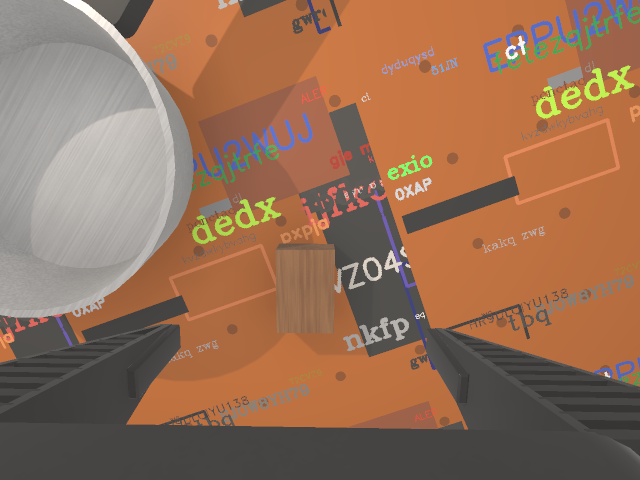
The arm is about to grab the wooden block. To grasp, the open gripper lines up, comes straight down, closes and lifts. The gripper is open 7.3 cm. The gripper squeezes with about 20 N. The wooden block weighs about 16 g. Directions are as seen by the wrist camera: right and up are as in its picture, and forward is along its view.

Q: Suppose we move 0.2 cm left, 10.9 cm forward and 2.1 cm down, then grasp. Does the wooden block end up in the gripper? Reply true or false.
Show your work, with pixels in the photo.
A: Open fingertips: (246, 324) and (369, 325)
Their height above the table: 0.4 cm
Way in: clear.
The fingers overlap it by 1.5 cm from their tips.
Width at the pads: 3.1 cm
Once gripped, the pads press on it head-on.
Weight: about 16 g
Center of mass: (306, 287), 2.3 cm horizontally from the middle of where it's gripped
The pads can hold that.
Answer: true
